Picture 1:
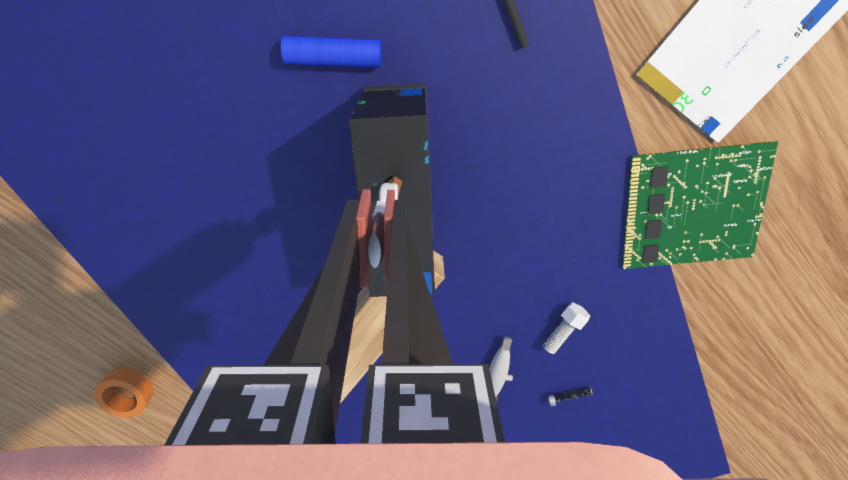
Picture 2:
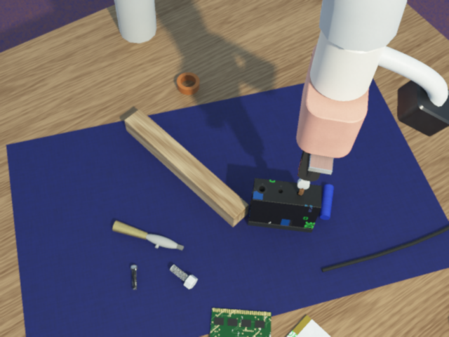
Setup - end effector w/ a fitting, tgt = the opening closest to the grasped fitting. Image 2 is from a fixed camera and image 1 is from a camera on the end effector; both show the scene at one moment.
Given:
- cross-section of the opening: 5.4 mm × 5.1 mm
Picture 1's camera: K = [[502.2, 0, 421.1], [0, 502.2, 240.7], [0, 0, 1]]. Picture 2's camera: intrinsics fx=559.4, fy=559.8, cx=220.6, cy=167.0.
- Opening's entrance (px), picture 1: x=391, y=183
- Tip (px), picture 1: x=395, y=183
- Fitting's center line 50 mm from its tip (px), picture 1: x=375, y=248
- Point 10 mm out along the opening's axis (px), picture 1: x=389, y=193
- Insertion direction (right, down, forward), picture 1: [0.00, -0.45, 0.89]
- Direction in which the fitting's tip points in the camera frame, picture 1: [0.06, -0.45, 0.89]
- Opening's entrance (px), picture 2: x=299, y=193
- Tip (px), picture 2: x=300, y=193
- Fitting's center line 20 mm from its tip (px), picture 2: x=303, y=183
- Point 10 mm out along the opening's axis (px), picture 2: x=300, y=188
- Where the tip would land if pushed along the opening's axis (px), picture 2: x=300, y=194
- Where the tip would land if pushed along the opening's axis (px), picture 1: x=395, y=180
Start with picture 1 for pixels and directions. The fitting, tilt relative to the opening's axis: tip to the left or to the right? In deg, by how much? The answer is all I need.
Right, 3°
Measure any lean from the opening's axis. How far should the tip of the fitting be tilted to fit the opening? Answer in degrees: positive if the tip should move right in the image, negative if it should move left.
-3°
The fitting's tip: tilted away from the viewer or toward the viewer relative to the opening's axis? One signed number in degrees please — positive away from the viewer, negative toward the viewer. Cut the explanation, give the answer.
-1
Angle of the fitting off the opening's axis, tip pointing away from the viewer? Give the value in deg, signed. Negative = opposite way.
-1
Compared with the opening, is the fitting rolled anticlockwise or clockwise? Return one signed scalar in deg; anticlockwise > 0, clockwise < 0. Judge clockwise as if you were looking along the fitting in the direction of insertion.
-4
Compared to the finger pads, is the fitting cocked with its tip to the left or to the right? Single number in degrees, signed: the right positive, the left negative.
5
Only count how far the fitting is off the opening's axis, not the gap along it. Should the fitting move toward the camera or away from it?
away
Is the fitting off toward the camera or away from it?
toward
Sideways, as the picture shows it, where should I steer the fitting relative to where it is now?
Further left
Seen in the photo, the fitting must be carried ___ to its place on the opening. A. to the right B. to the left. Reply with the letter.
B
